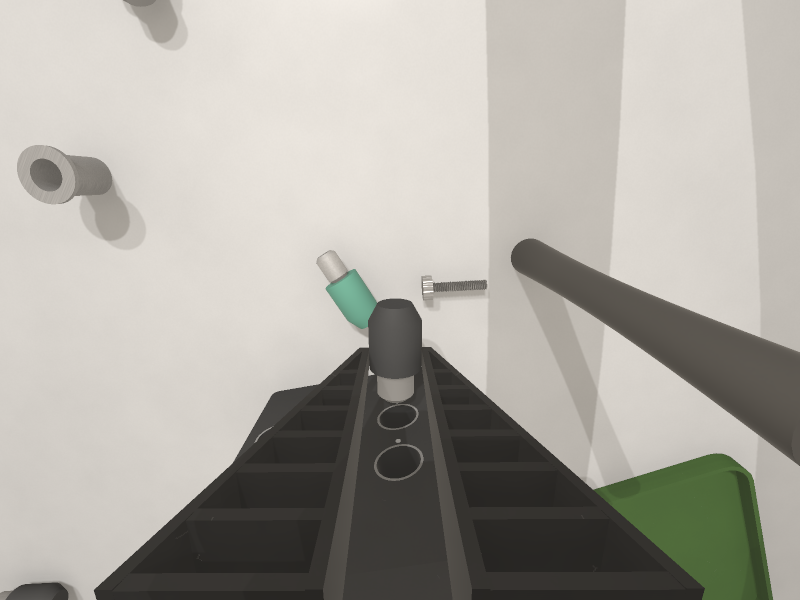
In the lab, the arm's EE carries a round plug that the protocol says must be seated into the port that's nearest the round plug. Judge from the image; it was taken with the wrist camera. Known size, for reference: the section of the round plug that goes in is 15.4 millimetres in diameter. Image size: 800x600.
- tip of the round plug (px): (395,396)
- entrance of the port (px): (397,416)
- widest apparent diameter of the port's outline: 38 px
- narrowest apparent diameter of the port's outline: 22 px
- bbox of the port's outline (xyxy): [379, 405, 416, 428]
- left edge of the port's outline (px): (379,420)
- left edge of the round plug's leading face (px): (383,396)
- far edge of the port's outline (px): (395,406)
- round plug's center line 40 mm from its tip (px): (394,306)
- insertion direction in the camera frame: [0.19, 0.94, 0.27]
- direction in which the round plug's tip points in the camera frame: [0.01, 0.96, 0.27]
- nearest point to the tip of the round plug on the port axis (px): (393,397)
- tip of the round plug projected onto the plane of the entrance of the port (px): (399,414)
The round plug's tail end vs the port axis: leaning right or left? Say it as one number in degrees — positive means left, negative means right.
-10.4
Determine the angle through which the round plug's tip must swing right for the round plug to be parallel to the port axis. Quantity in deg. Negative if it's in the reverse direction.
+10.4
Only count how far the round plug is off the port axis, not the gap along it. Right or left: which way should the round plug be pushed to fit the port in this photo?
It should be pushed to the left.
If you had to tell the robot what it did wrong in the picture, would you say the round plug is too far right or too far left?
I'd say it's too far right.
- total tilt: 10.4°
